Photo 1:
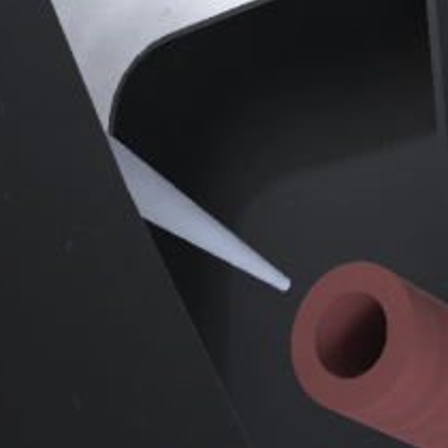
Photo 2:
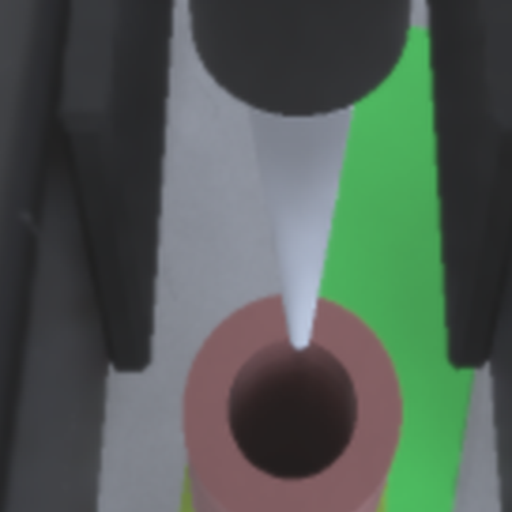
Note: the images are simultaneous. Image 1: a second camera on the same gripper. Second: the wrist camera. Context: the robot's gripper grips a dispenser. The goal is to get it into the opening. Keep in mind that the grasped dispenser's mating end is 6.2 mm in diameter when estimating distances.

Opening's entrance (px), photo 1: [350, 334]
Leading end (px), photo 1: [285, 284]
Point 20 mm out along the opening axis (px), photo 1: [228, 271]
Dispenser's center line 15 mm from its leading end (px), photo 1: [181, 216]
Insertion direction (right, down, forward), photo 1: [0.64, 0.49, 0.60]
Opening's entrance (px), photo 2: [292, 407]
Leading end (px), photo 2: [299, 337]
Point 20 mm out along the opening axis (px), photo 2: [300, 325]
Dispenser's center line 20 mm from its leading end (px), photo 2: [299, 191]
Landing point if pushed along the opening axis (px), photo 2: [295, 381]
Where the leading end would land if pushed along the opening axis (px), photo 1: [349, 318]

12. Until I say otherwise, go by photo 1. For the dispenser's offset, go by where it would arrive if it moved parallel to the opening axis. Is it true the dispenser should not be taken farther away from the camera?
Yes

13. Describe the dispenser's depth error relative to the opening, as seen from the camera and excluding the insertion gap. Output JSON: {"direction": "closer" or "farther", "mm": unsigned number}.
{"direction": "farther", "mm": 0.9}

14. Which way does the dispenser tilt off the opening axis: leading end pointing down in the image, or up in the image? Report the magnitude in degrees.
4° down

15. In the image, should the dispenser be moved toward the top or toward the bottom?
Bottom

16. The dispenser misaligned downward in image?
No

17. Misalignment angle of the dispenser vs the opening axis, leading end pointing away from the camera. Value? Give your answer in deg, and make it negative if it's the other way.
-6

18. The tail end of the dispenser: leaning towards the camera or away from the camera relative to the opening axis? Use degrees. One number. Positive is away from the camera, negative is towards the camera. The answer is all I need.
6

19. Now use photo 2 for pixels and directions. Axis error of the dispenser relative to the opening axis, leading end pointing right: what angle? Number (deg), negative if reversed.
2
